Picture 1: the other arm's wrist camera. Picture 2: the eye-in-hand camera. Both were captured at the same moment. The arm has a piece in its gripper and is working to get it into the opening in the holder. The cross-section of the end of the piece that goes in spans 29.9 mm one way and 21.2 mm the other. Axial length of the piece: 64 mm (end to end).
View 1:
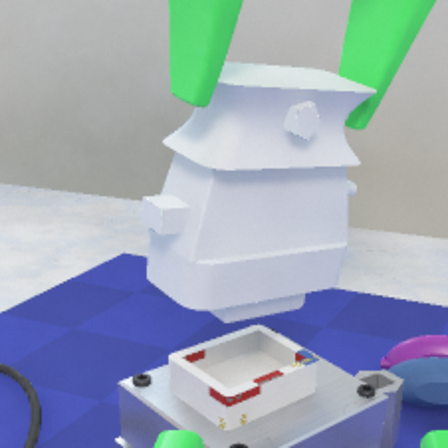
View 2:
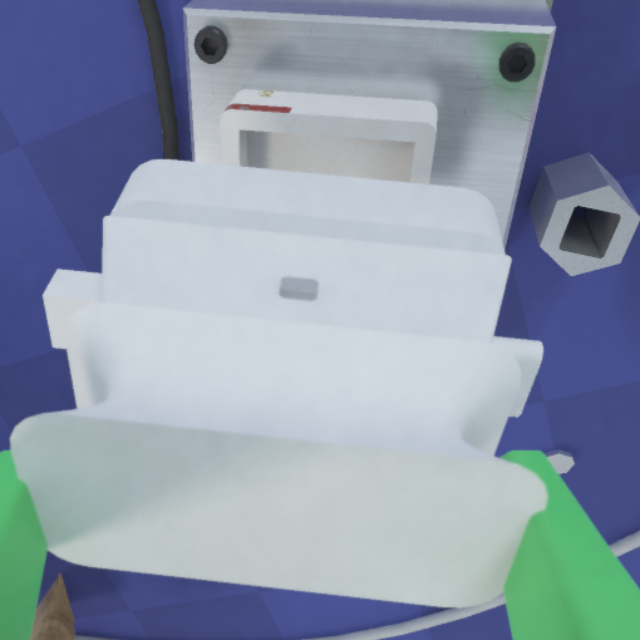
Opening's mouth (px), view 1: [245, 357]
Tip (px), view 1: [243, 301]
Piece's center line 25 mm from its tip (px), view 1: [256, 221]
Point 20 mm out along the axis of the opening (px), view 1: [247, 299]
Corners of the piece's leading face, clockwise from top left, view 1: [185, 293], [259, 281], [299, 308], [225, 323]
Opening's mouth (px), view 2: [322, 198]
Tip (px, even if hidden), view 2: [308, 231]
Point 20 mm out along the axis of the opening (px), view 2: [306, 246]
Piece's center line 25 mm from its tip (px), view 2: [297, 316]
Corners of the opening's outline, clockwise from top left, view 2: [238, 129], [415, 142], [399, 262], [241, 247]
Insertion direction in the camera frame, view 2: [0.18, -0.65, 0.74]
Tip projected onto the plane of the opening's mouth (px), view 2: [323, 188]
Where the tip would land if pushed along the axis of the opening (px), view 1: [240, 354]
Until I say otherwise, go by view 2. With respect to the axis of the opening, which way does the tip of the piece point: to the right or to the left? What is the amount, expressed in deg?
5° left
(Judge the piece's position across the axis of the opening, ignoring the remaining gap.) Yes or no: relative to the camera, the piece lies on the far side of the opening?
No
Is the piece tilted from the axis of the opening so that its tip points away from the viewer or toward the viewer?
Toward
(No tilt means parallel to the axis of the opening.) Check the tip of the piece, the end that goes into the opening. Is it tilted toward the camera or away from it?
Toward the camera
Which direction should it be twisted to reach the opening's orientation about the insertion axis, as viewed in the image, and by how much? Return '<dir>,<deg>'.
counterclockwise,3
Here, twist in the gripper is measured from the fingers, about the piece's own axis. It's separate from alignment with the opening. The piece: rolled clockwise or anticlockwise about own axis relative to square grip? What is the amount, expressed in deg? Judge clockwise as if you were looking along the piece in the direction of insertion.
3° clockwise
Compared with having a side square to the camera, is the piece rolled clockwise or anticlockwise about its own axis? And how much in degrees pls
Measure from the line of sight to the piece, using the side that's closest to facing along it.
2° anticlockwise
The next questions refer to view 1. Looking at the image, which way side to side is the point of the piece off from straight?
Left
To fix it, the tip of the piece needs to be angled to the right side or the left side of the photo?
It needs to be angled to the right side.
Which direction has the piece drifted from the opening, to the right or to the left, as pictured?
It has drifted to the left.
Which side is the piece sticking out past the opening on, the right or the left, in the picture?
left
